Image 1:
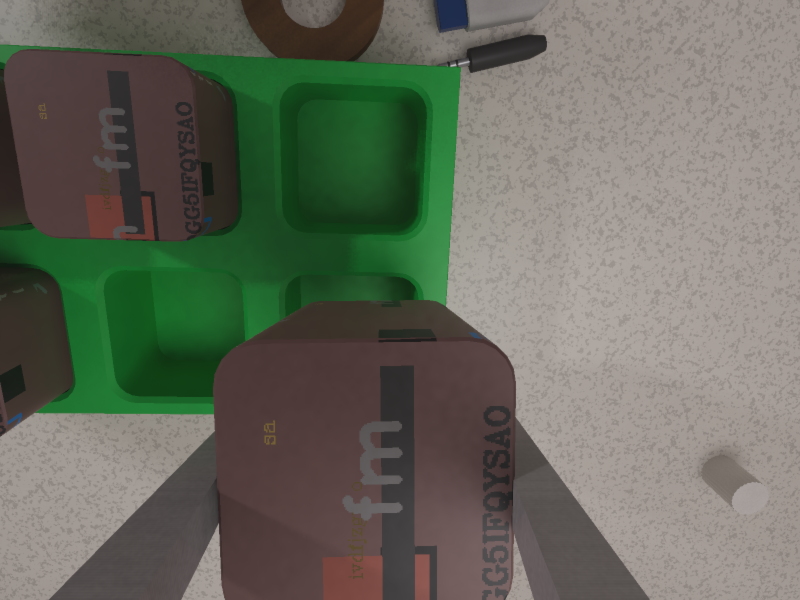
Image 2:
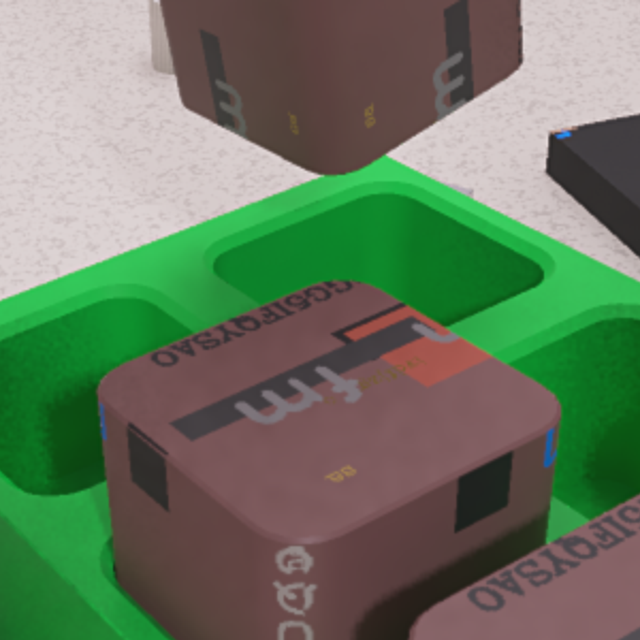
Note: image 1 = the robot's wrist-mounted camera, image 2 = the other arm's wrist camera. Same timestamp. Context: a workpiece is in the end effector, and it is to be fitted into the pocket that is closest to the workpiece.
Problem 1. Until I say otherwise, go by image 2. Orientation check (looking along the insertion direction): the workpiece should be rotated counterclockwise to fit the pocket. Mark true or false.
False

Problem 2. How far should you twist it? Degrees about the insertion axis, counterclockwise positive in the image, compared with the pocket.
-2

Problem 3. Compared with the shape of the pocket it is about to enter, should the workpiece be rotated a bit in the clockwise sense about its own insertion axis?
Yes

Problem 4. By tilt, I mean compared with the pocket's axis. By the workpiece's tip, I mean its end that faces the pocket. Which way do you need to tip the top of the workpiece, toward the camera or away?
away

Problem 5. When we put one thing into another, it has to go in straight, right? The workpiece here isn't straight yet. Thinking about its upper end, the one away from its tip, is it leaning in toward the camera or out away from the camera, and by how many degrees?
In toward the camera, 7 degrees.

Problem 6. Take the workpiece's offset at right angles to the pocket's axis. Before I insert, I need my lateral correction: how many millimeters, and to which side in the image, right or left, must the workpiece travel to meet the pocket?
6.2 mm, right

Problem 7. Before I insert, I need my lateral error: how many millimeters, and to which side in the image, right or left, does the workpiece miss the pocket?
6.2 mm, left

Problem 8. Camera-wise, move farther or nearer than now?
Nearer

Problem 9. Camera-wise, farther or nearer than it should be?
Farther

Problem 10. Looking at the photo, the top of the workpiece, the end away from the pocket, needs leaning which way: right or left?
right

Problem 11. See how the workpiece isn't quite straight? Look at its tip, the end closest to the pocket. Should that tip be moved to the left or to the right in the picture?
Left

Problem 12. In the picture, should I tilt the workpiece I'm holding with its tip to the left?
Yes
